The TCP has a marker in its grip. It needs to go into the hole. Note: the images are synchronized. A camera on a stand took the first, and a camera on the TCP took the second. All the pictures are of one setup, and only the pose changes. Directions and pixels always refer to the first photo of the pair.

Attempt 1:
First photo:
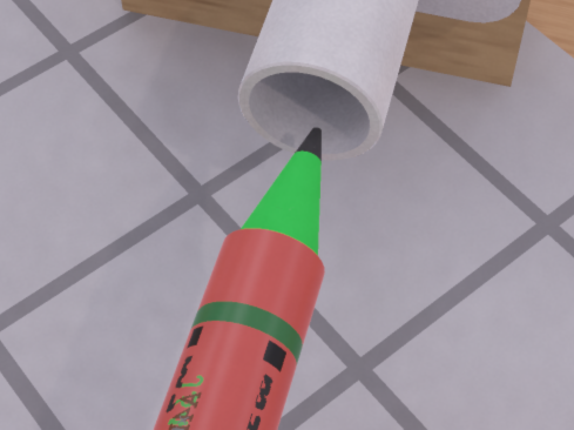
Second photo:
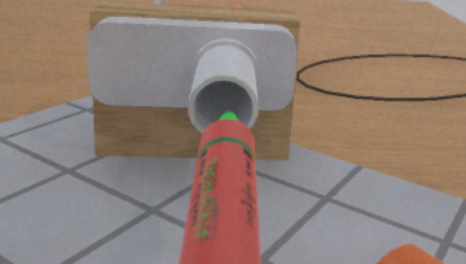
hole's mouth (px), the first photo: (308, 114)
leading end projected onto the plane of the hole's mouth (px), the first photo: (321, 117)

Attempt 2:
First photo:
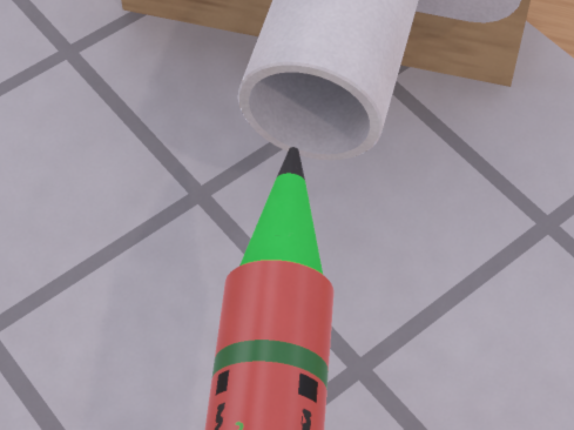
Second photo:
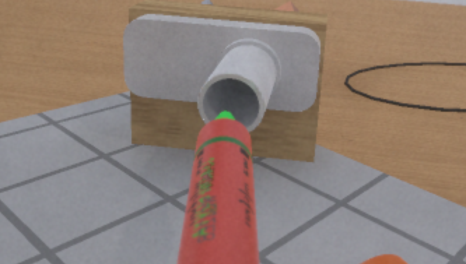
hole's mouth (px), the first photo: (308, 114)
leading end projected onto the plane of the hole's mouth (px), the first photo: (307, 109)

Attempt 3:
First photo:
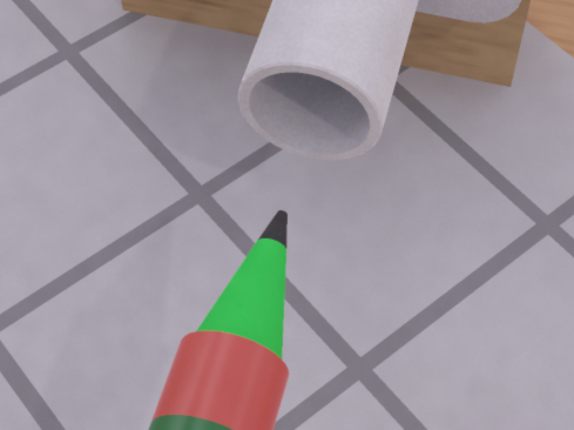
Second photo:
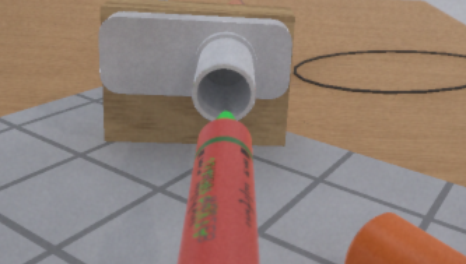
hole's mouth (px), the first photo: (308, 114)
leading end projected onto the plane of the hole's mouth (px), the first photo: (316, 109)
